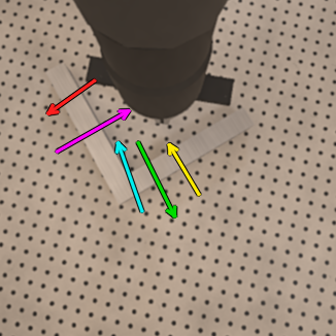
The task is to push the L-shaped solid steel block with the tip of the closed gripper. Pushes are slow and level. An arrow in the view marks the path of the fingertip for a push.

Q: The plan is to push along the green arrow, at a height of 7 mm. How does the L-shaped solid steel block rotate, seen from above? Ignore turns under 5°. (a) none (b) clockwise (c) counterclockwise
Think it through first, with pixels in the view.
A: The push goes from [138, 142] to [174, 216].
In the view, it goes mostly down.
The center of mass is at [138, 141].
The push's line passes through the center of mass.
Pushing down, through the center of mass, slides it with almost no turn.
Answer: a
